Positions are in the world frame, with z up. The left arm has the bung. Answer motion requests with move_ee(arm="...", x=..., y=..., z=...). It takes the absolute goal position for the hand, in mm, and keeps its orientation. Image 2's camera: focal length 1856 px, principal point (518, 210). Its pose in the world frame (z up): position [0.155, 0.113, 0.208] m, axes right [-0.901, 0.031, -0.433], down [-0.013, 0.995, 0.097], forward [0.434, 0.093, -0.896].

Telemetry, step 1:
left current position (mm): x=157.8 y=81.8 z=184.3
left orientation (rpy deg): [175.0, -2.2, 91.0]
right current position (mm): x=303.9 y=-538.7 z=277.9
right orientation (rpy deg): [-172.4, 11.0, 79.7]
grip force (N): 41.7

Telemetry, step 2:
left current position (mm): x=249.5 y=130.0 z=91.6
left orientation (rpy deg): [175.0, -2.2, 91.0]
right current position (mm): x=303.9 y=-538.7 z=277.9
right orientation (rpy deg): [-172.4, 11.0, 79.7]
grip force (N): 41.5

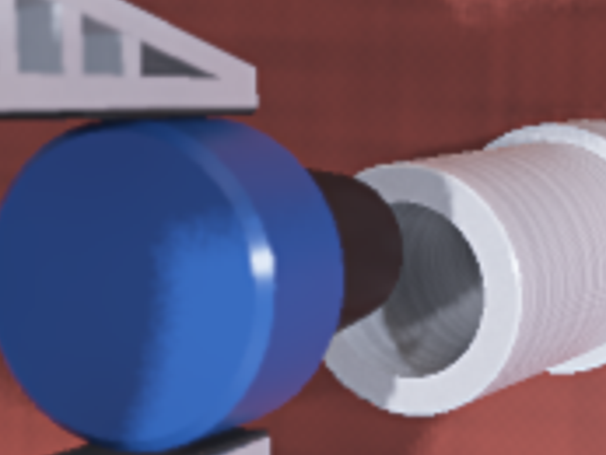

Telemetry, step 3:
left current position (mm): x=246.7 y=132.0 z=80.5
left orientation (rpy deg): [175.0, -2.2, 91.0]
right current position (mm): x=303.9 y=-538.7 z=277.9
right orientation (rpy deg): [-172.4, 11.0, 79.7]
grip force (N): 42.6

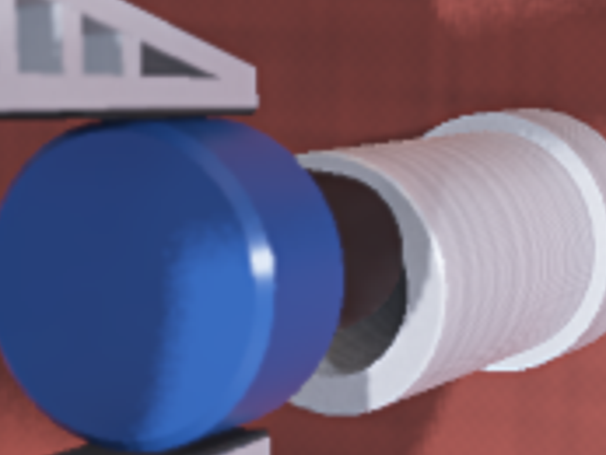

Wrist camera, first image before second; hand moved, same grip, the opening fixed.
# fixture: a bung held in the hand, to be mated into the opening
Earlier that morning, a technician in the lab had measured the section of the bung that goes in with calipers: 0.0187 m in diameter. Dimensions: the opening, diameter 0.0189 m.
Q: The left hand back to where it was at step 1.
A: move_ee(arm="left", x=157.8, y=81.8, z=184.3)
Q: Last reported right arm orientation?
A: [-172.4, 11.0, 79.7]
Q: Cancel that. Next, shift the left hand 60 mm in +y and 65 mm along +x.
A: move_ee(arm="left", x=311.7, y=192.0, z=80.5)
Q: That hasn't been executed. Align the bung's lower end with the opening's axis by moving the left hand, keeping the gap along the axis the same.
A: move_ee(arm="left", x=252.3, y=136.6, z=80.5)
